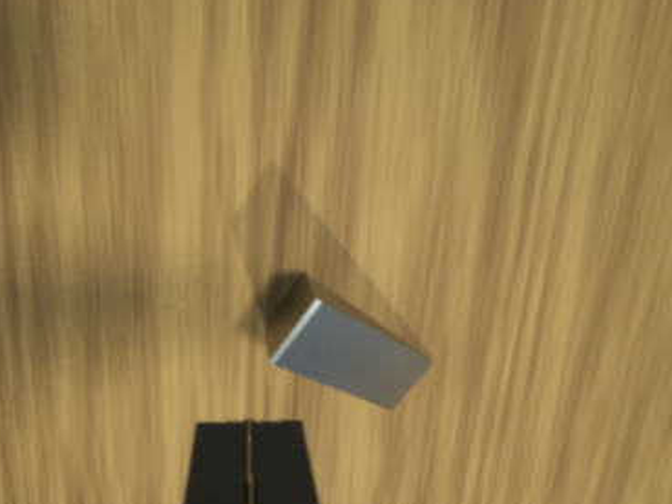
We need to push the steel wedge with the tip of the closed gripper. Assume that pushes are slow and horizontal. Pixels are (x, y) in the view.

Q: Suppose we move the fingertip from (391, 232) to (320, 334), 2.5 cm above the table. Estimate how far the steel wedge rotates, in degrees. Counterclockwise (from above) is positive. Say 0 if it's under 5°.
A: 30
